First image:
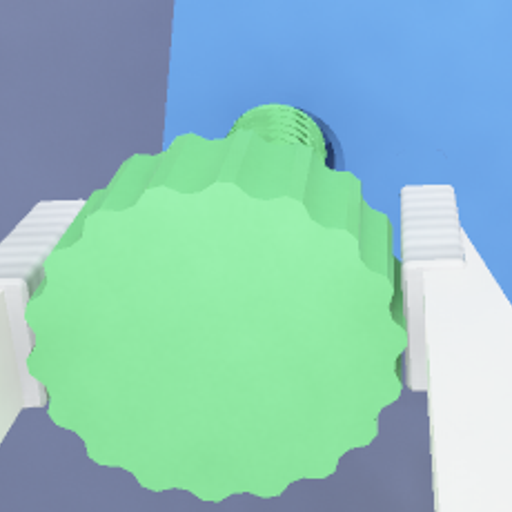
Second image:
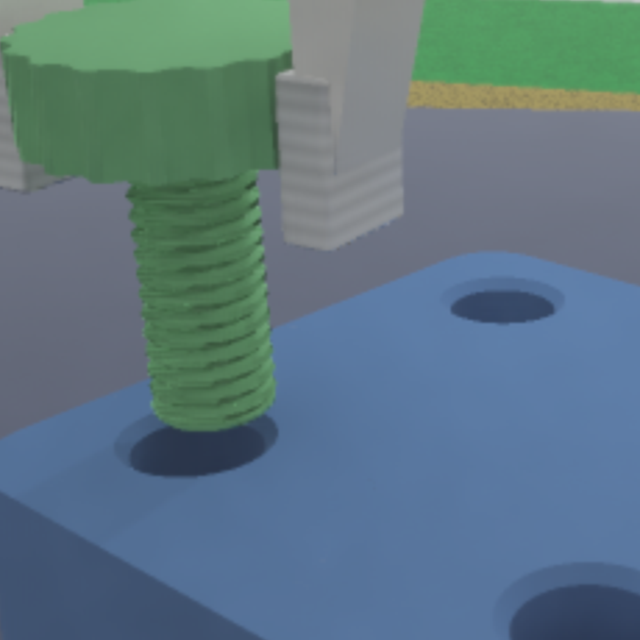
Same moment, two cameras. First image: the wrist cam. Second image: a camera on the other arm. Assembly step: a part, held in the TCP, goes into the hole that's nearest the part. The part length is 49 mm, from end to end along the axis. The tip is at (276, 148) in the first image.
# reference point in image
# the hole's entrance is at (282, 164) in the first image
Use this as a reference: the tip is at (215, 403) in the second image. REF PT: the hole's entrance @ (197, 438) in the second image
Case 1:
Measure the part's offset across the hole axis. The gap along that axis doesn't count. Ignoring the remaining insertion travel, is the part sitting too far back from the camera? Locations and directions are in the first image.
No.
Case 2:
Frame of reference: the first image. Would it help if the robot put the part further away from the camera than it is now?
Yes
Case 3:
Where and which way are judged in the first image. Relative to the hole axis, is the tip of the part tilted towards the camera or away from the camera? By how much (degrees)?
towards, 3 deg
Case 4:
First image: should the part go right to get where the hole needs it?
yes
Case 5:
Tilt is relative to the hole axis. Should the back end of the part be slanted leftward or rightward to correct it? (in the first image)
It should be slanted leftward.
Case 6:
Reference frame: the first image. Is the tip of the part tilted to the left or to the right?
The tip is tilted to the left.
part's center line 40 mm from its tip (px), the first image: (232, 300)
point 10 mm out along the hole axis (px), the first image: (273, 191)
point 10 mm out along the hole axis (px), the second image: (191, 365)
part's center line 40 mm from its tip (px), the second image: (184, 102)
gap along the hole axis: 3.1 mm
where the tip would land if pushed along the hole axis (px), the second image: (217, 424)
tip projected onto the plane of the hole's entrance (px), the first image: (279, 141)
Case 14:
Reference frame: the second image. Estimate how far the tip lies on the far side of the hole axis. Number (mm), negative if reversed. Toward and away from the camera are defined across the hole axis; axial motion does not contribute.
3.2
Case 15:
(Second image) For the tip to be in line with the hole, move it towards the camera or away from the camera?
towards
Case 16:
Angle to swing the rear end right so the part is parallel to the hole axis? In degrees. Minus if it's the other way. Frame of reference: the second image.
2
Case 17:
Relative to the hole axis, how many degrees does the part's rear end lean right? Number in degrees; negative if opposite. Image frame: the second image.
-2
